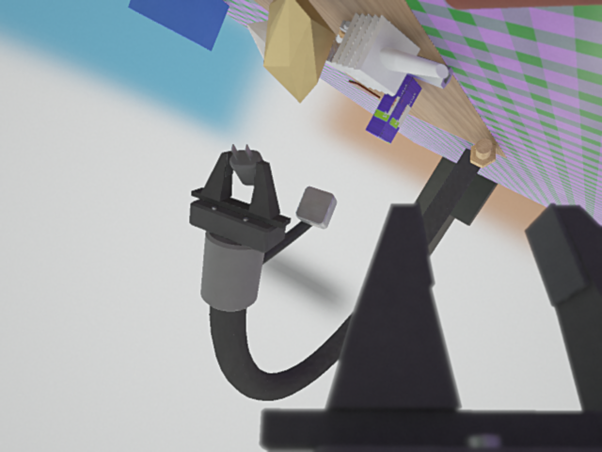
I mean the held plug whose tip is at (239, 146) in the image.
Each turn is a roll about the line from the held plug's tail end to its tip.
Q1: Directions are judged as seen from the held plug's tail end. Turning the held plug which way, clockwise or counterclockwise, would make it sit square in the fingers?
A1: counterclockwise
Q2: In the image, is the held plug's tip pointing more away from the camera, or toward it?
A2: toward
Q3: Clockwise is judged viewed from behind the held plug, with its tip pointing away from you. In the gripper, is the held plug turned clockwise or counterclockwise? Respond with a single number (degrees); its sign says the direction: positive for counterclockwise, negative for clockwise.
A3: -16.3
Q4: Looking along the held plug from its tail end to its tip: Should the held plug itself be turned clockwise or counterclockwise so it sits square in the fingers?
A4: counterclockwise
